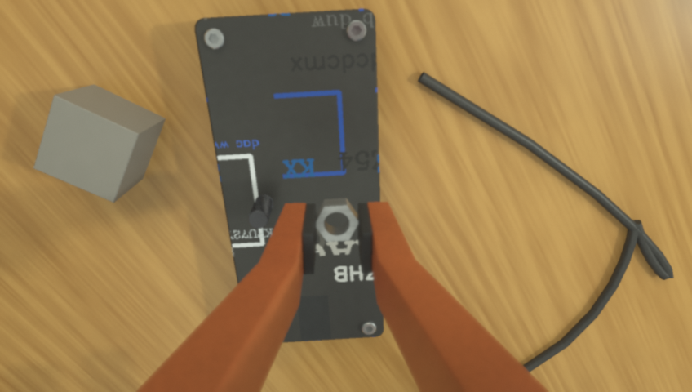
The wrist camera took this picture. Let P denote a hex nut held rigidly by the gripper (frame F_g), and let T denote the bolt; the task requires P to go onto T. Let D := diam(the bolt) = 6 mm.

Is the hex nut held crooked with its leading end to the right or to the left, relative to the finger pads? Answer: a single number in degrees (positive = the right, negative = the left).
0

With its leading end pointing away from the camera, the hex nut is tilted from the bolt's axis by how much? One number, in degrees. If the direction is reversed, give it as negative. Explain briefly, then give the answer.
If it were straight, the hex nut would be seen about 24° from end-on
It's seen about 24° from end-on
Its rear end leans 24 - 24 = 0°
Answer: 0

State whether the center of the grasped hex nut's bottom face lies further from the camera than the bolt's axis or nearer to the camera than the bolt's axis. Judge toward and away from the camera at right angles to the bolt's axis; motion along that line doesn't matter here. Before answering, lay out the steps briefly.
Leading end at [336, 215], bolt at [257, 220]
Gap along the axis ≈ 12.6 mm
Pushed straight on, it lands at [336, 197]
Its miss has a component of 37.2 px nearer to the camera
Scale that way ≈ 3.17 px/mm
Offset = 37.2 / 3.17 = 11.7 mm
Answer: nearer
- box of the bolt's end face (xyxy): [247, 210, 267, 229]
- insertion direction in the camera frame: [-0.03, -0.37, 0.93]
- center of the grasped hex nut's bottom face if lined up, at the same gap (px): [250, 240]
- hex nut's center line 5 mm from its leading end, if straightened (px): [336, 223]
